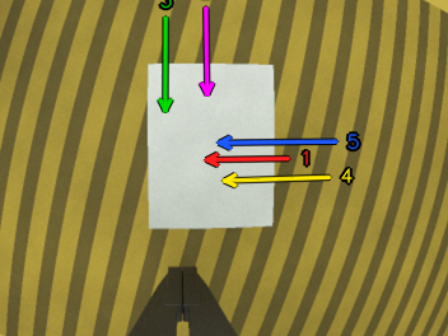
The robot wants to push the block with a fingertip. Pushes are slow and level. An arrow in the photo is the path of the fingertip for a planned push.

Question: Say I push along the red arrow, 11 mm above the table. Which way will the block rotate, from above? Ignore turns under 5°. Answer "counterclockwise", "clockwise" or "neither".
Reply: clockwise
